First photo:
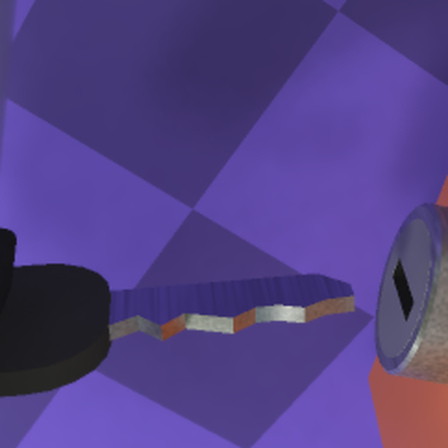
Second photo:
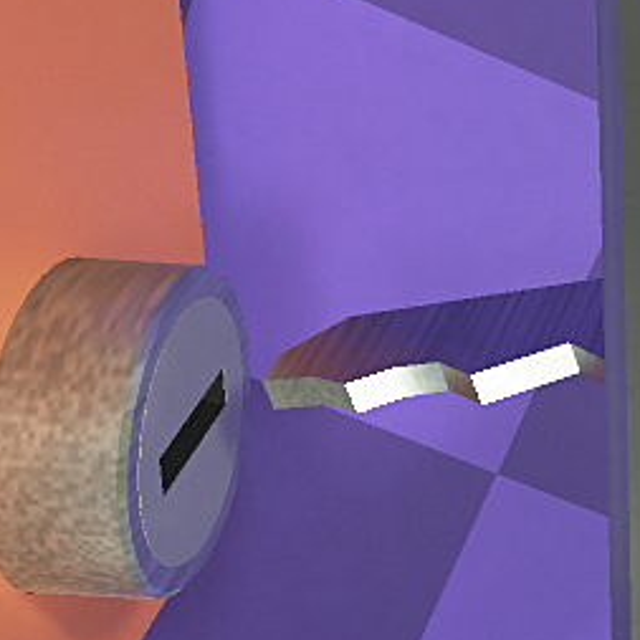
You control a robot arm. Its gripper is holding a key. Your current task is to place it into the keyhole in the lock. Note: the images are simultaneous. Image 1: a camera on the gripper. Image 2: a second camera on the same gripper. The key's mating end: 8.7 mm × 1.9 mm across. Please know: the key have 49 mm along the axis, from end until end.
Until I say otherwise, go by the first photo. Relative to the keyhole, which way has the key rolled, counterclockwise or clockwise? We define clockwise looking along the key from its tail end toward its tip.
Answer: Counterclockwise
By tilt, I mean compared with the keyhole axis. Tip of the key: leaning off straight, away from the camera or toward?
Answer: Toward
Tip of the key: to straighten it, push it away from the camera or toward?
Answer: Away
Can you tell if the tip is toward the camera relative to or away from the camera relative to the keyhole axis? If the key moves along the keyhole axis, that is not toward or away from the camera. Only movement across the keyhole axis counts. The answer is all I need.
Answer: Away
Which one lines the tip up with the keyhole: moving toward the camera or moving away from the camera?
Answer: Toward
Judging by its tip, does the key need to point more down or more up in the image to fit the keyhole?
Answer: down
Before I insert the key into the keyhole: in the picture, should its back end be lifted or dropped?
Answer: Lifted
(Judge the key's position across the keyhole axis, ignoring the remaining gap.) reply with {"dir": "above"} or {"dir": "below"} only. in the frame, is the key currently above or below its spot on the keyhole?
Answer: {"dir": "below"}
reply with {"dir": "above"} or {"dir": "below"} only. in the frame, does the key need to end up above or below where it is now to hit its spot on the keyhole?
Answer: {"dir": "above"}
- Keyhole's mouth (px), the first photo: [403, 288]
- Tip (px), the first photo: [352, 297]
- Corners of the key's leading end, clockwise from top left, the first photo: [350, 284], [354, 295], [354, 311], [350, 299]
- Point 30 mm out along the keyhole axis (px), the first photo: [117, 236]
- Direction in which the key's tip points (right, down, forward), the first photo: [0.99, -0.08, -0.07]
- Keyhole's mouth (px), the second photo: [193, 430]
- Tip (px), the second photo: [277, 381]
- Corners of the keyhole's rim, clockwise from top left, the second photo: [222, 367], [225, 403], [162, 497], [158, 459]
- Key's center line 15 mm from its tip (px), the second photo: [534, 343]
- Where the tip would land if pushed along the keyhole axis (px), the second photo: [196, 376]
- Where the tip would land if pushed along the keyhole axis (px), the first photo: [393, 304]
